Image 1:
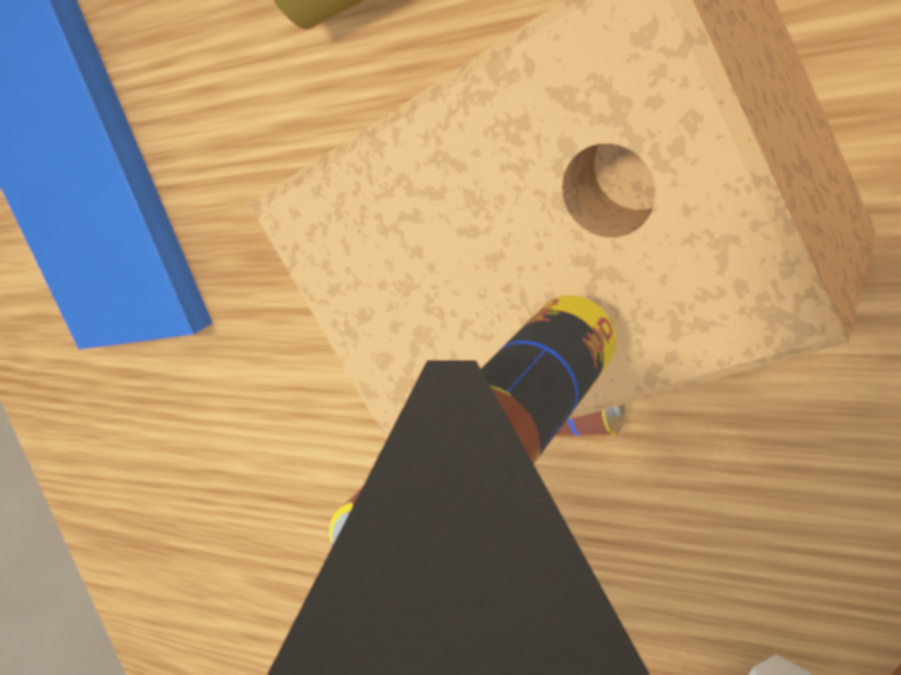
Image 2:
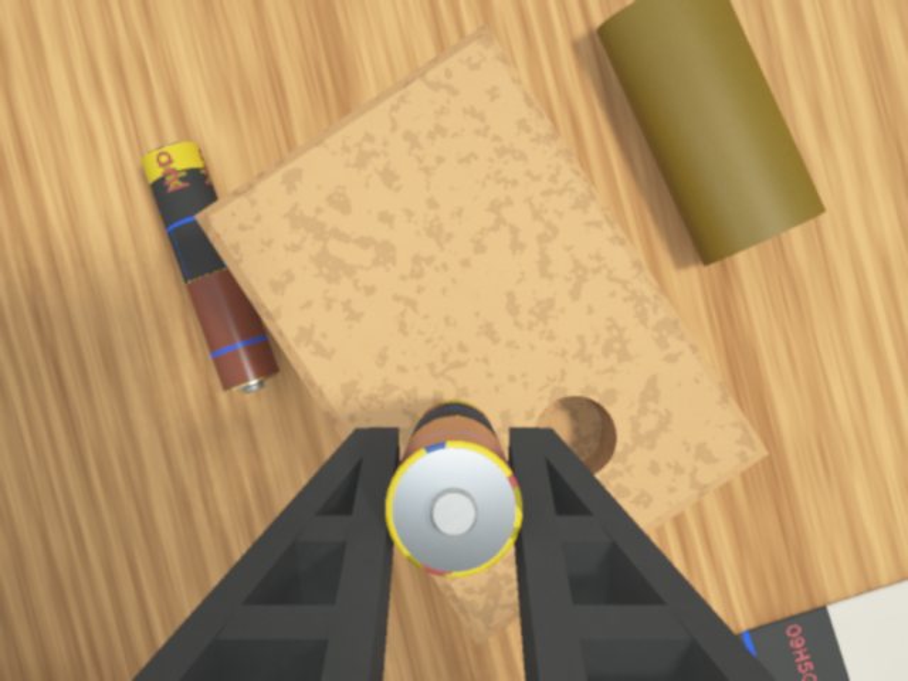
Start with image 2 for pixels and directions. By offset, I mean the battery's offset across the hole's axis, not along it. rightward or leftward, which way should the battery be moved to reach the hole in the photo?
rightward
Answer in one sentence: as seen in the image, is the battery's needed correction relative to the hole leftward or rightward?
Its needed correction is rightward.
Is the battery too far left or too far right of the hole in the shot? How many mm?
Left, 16.4 mm
